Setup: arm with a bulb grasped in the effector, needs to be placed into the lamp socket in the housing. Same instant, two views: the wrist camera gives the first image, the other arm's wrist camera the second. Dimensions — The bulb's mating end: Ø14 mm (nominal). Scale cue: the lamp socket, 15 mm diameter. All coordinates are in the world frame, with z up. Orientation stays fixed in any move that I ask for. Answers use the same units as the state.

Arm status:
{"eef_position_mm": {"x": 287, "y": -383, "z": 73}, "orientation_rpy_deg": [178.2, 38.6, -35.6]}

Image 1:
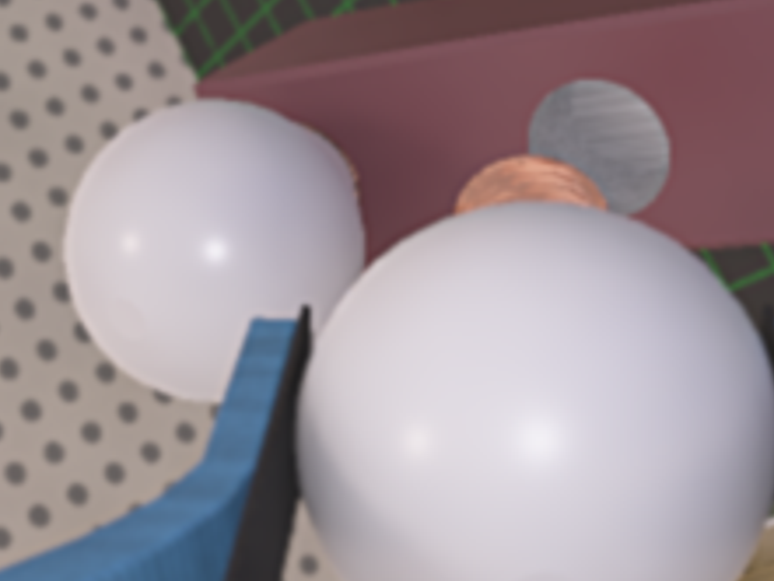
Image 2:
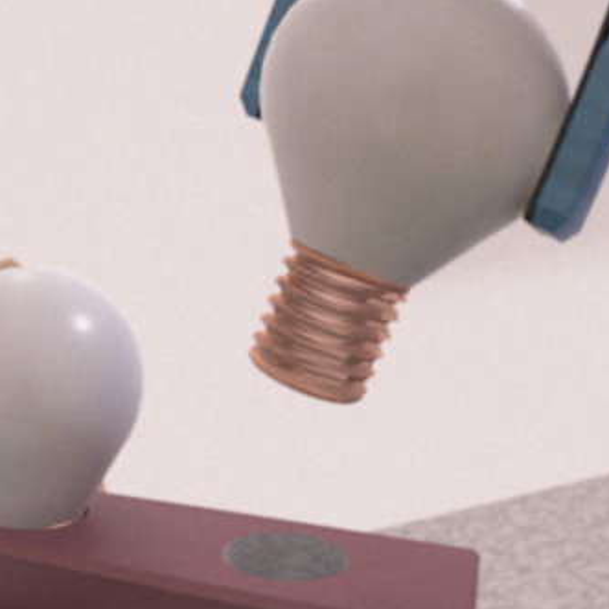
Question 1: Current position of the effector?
{"x": 287, "y": -383, "z": 73}
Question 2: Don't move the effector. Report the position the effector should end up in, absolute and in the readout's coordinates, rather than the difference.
{"x": 287, "y": -383, "z": 73}
